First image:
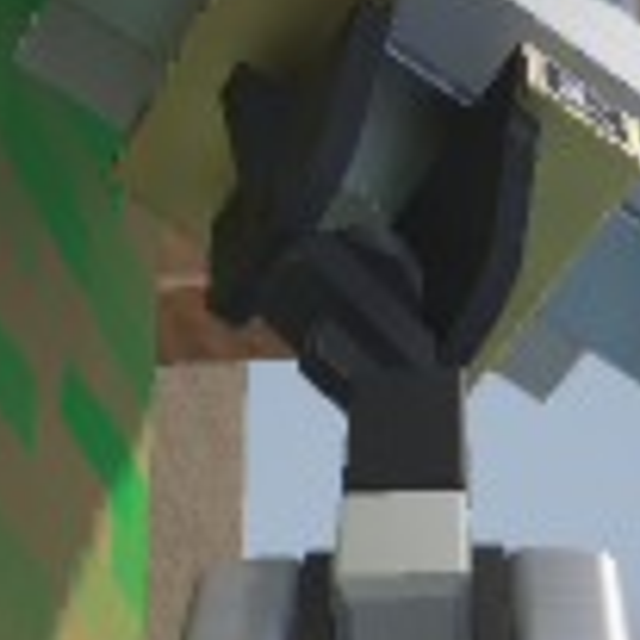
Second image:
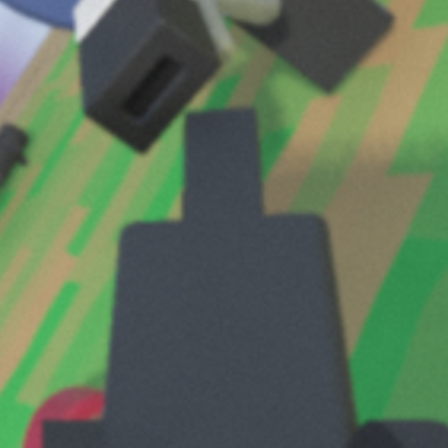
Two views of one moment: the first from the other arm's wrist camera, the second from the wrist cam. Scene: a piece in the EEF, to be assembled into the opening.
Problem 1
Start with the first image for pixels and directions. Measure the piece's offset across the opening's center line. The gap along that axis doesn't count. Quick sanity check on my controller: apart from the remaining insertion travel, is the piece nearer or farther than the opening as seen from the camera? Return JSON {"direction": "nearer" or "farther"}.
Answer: {"direction": "nearer"}
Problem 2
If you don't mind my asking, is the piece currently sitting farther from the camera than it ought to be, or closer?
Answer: closer
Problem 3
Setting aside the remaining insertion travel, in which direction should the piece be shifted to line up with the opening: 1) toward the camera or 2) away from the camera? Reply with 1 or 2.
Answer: 2
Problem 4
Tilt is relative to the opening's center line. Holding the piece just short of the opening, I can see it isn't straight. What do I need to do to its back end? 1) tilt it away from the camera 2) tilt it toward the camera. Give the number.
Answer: 2
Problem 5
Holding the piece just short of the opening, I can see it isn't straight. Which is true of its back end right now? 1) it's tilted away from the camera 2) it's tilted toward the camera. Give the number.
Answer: 1
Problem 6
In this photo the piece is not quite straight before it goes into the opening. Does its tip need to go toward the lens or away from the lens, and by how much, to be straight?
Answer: Away from the lens, 14°
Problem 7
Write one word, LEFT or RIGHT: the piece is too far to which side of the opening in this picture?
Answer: LEFT
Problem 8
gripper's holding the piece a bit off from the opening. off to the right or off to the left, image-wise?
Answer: to the left
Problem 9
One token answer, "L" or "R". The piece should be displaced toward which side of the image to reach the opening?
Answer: R
